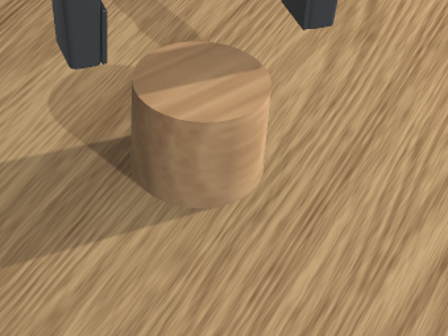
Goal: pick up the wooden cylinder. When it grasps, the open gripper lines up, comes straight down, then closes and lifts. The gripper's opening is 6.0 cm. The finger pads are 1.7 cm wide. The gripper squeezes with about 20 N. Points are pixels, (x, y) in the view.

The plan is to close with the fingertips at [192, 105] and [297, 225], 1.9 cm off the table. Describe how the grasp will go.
A finger hits the wooden cylinder on the way in.
